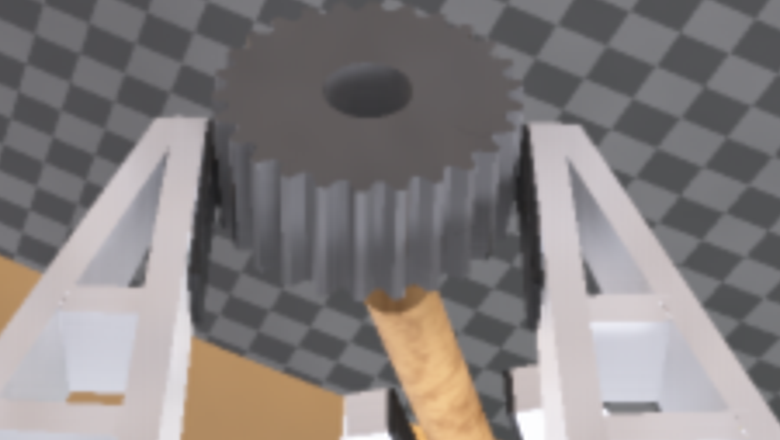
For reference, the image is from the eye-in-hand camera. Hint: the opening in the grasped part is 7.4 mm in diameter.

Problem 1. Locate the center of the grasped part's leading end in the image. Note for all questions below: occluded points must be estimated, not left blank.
(366, 196)
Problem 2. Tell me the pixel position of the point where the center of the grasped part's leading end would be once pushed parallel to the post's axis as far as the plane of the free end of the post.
(400, 282)
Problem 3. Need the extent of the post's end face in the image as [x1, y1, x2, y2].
[362, 254, 431, 313]
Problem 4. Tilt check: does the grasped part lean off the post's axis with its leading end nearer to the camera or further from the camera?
Nearer
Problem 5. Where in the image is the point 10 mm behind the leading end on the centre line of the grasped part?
(367, 106)
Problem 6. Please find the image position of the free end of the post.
(396, 284)
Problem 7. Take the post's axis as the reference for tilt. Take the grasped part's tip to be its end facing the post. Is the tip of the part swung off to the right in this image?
No.
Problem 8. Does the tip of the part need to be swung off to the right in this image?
Yes.
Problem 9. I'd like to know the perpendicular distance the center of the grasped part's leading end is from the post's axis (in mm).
0.4 mm
